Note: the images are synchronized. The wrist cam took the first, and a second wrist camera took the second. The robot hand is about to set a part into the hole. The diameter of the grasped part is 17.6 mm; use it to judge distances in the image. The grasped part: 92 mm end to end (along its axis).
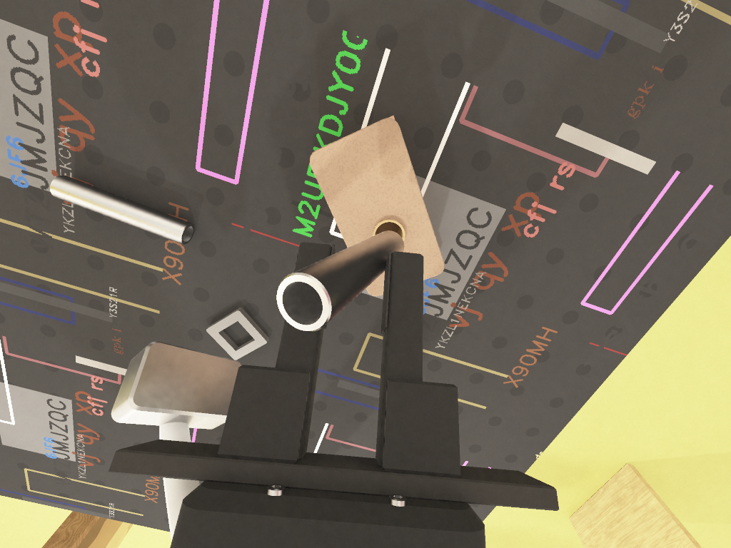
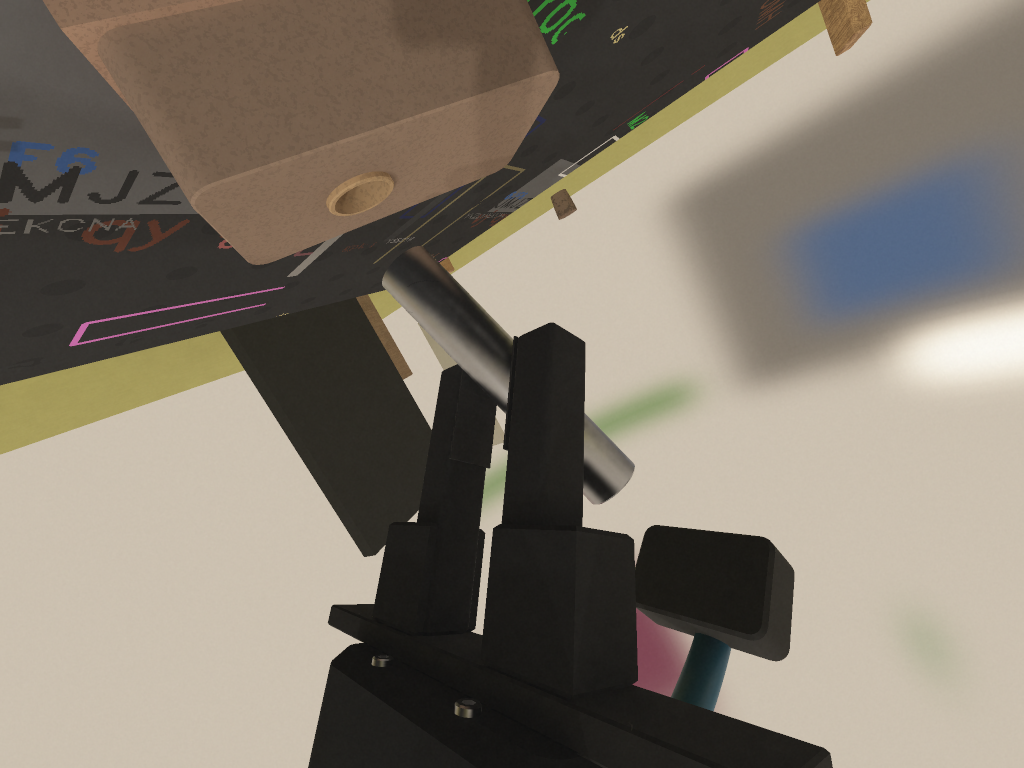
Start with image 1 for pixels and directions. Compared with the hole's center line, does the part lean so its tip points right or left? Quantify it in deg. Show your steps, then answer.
Tip at (388, 246)
50 mm back along its center line: (356, 267)
If it were straight, that would be at (395, 282)
The difference has a component of 34.8 px left
At about 2.45 px/mm, that's 34.8 / 2.45 = 14.2 mm
Its rear end leans asin(14.2 / 50) = 16° that way, so its tip points right
=> 16° right

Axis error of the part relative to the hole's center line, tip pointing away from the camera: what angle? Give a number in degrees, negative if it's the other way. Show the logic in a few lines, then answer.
Tip at (388, 246)
50 mm back along its center line: (356, 267)
If it were straight, that would be at (395, 282)
The difference has a component of 19.1 px toward the camera
At about 2.27 px/mm, that's 19.1 / 2.27 = 8.4 mm
Its rear end leans asin(8.4 / 50) = 10° that way, so its tip points away from the camera
=> 10
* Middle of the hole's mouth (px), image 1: (388, 235)
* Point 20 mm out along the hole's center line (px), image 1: (390, 244)
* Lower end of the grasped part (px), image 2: (404, 268)
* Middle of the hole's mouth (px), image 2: (362, 198)
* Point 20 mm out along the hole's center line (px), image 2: (396, 259)
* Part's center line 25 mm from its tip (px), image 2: (460, 325)
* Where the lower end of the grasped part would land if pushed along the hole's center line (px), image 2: (365, 195)
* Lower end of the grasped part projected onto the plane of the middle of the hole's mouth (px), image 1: (387, 235)

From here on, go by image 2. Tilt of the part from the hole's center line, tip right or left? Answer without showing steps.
Left

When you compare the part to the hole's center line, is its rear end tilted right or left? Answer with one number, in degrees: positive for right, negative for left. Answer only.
15
